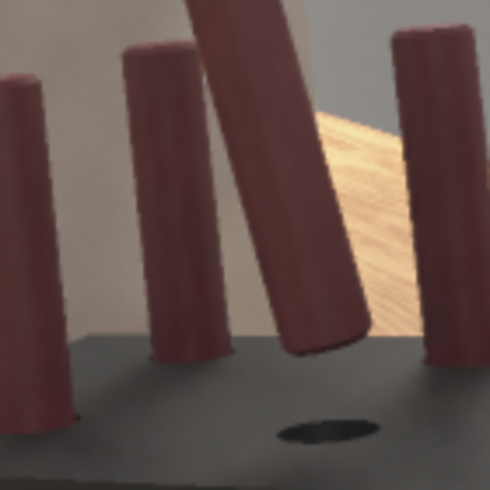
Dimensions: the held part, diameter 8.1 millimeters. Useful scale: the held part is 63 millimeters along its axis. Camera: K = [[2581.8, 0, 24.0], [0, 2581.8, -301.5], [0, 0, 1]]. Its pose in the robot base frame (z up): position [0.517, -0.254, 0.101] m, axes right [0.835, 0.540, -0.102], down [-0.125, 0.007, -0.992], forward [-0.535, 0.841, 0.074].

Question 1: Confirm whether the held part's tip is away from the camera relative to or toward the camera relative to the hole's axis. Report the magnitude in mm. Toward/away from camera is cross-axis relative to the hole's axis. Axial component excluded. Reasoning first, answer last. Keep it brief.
Bottom at [329, 343], hole at [328, 431]
Gap along the axis ≈ 7.5 mm
Pushed straight in, it lands at [339, 431]
Its miss has a component of 1.2 px toward the camera
Scale that way ≈ 2.56 px/mm
Offset = 1.2 / 2.56 = 0.5 mm
Answer: Toward, 0.5 mm

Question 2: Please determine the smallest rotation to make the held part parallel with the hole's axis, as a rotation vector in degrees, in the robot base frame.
[-5, 8, 0]

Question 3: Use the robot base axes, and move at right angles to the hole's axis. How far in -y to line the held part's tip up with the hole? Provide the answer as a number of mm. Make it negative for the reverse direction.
0.0

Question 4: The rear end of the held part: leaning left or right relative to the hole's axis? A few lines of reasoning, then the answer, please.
Bottom at [329, 343]
20 mm back along its center line: [265, 116]
If it were straight, that would be at [304, 109]
The difference has a component of 39.1 px left
At about 11.62 px/mm, that's 39.1 / 11.62 = 3.4 mm
Its rear end leans asin(3.4 / 20) = 10° that way, so its bottom points right
Answer: Left

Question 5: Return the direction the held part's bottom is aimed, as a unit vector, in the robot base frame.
[0.14, 0.09, -0.99]

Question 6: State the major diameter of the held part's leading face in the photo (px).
79 px

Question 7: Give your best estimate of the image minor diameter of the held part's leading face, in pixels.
15 px

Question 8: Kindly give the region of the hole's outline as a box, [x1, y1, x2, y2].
[276, 419, 380, 443]

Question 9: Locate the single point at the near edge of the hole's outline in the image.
[329, 443]

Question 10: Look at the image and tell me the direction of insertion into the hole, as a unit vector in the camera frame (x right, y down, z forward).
[0.10, 0.99, -0.07]

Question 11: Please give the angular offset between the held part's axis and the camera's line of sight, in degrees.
79°
